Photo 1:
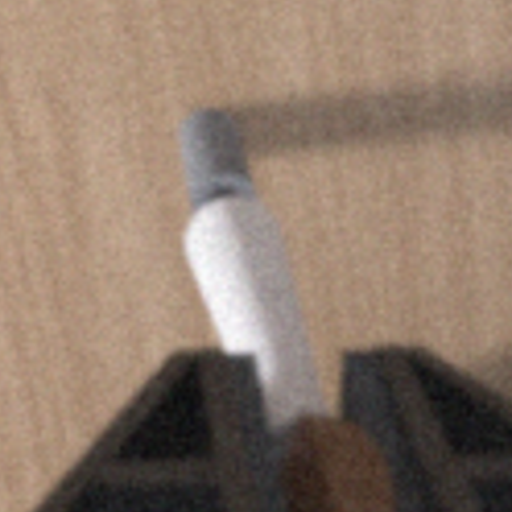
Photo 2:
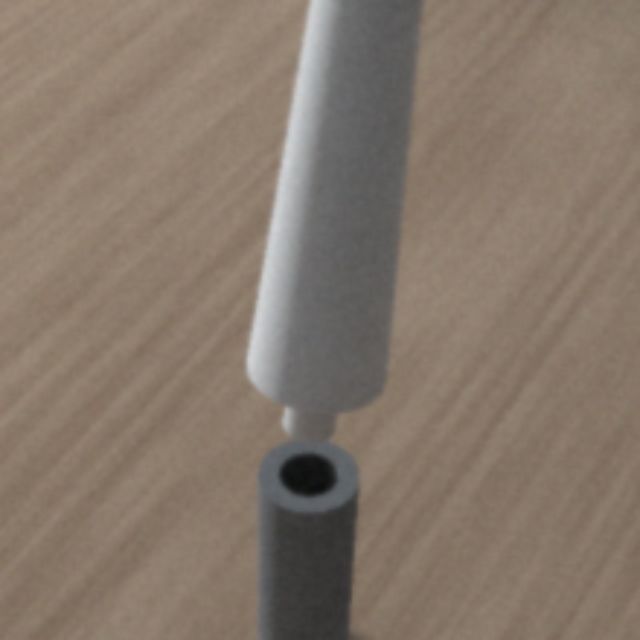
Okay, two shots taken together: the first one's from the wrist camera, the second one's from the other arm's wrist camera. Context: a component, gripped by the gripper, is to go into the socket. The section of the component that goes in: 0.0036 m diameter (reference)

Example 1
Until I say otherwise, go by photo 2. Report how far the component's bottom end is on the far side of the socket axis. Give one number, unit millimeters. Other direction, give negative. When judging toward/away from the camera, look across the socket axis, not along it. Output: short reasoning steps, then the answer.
Photo 2: leading end at (309,427), socket at (309,474)
Photo 1: leading end at (229,224), socket at (225,205)
Let g be the gap along the axis, d the offset away from photo 2's camera, and s the offset to the right in photo 2
s ≈ -0.1 mm
In photo 2 it looks 3.2 mm out along the axis: 0.68 g + 0.73 d = 3.2
In photo 1 it looks 2.0 mm out along the axis: 0.43 g - 0.82 d - 0.38 s = 2.0
Solving: g = 4.7 mm, d = 0.0 mm
Answer: 0.0
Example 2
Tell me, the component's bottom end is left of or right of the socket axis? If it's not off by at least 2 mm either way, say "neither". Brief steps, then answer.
Leading end at (309,427), socket at (309,474)
Gap along the axis ≈ 4.7 mm
Pushed straight in, it lands at (307,473)
Its miss has a component of 1.2 px left
Scale that way ≈ 14.14 px/mm
Offset = 1.2 / 14.14 = 0.1 mm
Answer: neither
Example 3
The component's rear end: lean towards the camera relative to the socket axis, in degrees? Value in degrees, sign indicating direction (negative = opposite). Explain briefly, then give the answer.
Leading end at (309,427)
30 mm back along its center line: (364,27)
If it were straight, that would be at (323,47)
The difference has a component of 26.3 px farther from the camera
At about 9.44 px/mm, that's 26.3 / 9.44 = 2.8 mm
Its rear end leans asin(2.8 / 30) = 5° that way, so its leading end points closer to the camera
Answer: -5
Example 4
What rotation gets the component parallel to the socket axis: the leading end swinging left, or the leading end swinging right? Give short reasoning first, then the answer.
Leading end at (309,427)
30 mm back along its center line: (364,27)
If it were straight, that would be at (323,47)
The difference has a component of 40.6 px right
At about 17.73 px/mm, that's 40.6 / 17.73 = 2.3 mm
Its rear end leans asin(2.3 / 30) = 4° that way, so its leading end points left
Answer: right
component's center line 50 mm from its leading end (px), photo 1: (311,474)
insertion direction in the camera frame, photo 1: [-0.01, -0.29, 0.96]
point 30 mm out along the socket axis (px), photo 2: (322,118)
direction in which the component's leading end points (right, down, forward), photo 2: [-0.14, 0.77, 0.62]
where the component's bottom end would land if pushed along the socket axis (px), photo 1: (224,205)
